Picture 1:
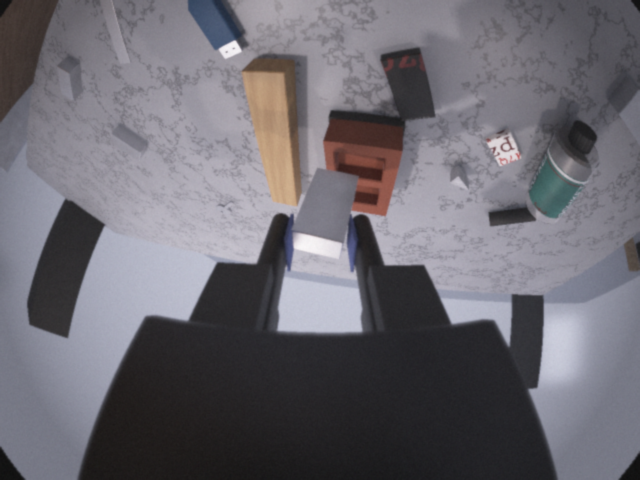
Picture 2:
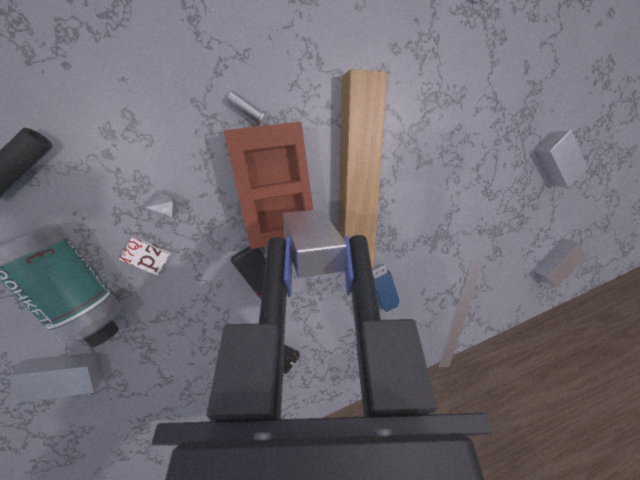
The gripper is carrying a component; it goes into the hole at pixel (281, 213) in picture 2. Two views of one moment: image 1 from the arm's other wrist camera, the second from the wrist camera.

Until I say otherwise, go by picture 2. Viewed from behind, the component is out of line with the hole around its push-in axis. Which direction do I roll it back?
Counterclockwise

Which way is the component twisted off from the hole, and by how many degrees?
Clockwise, 6°

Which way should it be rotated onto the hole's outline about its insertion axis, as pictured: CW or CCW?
CCW

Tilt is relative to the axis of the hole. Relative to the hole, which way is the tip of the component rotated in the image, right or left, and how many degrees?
Left, 2 degrees

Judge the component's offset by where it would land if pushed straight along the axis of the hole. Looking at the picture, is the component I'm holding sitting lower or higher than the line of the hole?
lower

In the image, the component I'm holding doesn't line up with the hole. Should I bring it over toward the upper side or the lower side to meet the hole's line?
upper

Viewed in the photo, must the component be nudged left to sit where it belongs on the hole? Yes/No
Yes

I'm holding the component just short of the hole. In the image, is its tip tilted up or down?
Up

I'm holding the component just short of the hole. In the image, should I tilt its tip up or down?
Down
